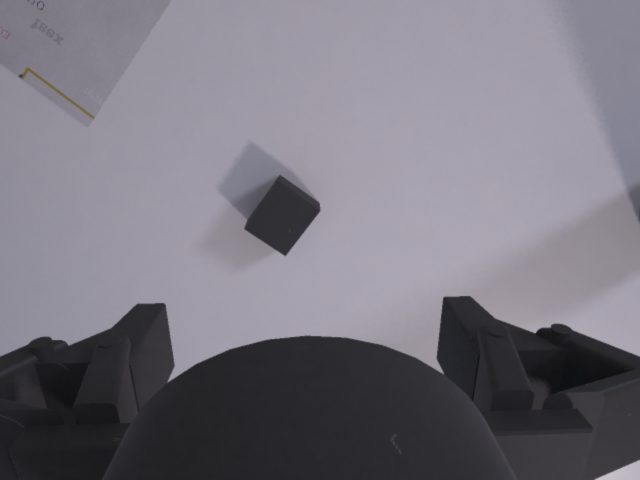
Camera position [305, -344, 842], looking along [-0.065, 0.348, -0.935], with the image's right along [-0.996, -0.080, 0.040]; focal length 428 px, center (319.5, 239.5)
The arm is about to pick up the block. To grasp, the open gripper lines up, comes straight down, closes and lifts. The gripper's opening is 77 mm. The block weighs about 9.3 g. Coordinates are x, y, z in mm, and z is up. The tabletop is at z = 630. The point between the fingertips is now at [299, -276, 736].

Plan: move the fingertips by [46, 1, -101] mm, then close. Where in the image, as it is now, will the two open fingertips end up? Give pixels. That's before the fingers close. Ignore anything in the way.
[135, 220] and [290, 217]

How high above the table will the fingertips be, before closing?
5 mm

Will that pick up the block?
No

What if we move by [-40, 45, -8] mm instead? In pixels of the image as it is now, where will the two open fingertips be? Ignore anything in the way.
[302, 440] and [523, 432]

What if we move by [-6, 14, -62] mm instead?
[226, 283] and [404, 279]

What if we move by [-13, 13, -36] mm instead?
[234, 313] and [438, 308]
